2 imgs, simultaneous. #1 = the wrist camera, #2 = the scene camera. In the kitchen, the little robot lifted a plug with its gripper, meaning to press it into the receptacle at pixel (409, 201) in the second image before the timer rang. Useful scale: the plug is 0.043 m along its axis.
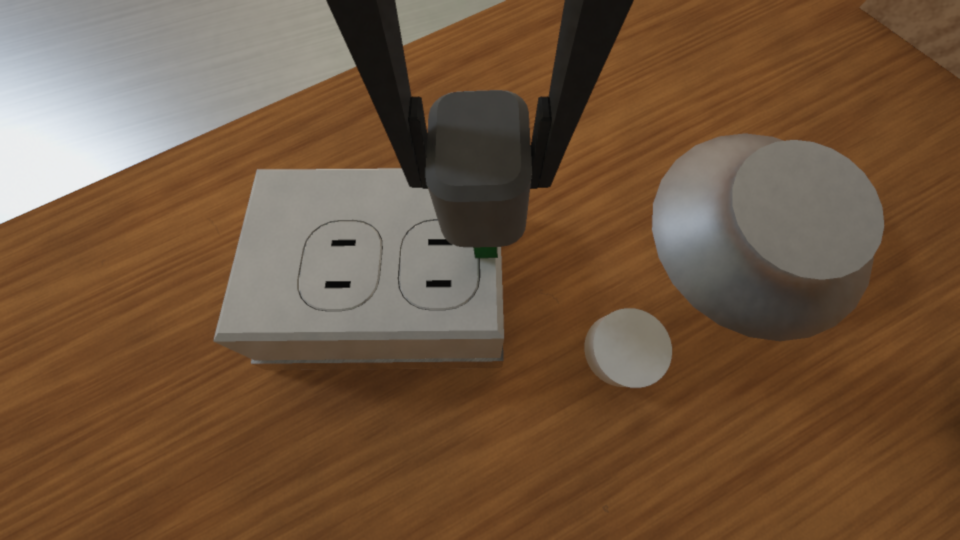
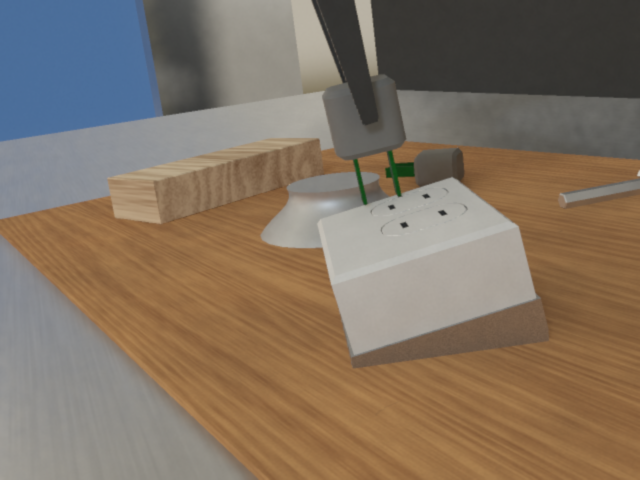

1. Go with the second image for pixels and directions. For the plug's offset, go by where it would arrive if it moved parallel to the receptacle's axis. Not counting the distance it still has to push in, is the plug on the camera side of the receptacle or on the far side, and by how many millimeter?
On the far side, 12.2 mm.
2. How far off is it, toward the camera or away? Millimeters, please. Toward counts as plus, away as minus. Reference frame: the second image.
-12.2 mm
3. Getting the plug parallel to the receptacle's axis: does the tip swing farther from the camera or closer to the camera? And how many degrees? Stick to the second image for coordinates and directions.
Closer, 3 degrees
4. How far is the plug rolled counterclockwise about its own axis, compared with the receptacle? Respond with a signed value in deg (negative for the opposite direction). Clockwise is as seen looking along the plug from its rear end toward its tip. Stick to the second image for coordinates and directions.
-1
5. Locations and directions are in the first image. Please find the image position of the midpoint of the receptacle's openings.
(439,262)
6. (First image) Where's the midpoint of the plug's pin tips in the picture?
(486,235)
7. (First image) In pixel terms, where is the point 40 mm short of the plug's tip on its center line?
(478,147)
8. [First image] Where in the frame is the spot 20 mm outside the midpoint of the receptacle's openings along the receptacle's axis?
(432,225)
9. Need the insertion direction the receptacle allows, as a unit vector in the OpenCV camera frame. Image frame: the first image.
[0.00, 0.41, 0.91]
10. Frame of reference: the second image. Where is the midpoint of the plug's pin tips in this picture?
(381,199)
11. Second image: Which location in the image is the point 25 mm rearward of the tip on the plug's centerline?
(367,133)
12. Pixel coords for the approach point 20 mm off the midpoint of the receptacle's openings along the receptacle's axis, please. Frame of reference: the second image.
(393,147)
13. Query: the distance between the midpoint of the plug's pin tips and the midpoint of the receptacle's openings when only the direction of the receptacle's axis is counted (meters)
0.0007 m
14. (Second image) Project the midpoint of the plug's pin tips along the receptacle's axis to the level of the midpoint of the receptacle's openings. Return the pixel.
(382,201)
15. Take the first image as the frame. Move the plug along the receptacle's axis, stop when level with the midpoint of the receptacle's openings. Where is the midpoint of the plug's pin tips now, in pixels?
(486,236)
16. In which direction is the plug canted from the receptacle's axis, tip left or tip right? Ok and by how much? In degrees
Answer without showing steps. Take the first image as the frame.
Right, 3 degrees
